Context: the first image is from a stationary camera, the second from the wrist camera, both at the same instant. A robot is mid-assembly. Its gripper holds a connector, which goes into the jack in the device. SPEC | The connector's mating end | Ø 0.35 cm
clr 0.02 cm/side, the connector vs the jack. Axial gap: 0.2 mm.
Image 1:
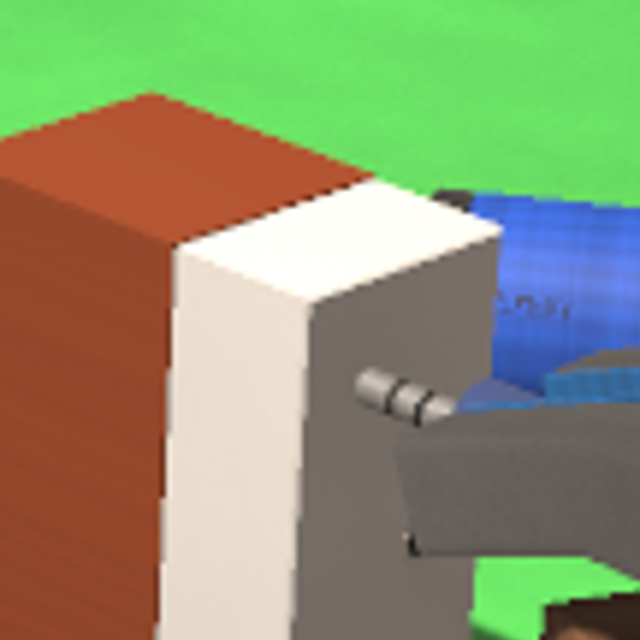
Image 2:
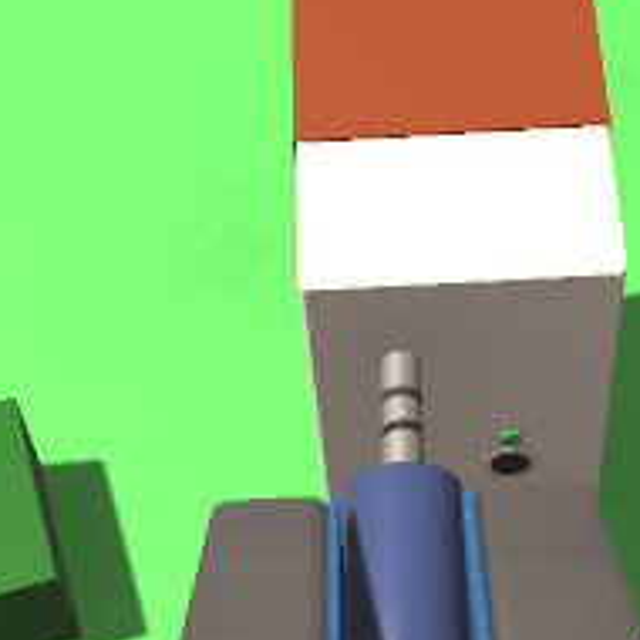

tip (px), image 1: (363, 384)
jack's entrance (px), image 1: (421, 537)
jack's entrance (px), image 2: (510, 464)
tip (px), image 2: (400, 358)
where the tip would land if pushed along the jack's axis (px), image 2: (400, 357)
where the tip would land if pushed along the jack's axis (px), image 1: (362, 384)
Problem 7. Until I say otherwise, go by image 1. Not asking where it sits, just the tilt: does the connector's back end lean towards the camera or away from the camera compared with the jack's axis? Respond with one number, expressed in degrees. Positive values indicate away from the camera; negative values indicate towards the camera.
-1
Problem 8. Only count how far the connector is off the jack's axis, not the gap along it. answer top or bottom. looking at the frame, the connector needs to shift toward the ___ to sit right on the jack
bottom
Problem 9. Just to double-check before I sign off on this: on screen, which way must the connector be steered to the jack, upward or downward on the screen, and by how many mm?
Downward, 11 mm
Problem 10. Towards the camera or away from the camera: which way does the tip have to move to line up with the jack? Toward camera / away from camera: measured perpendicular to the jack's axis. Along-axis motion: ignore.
away
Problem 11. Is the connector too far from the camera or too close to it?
Too close to the camera, by 18 mm.
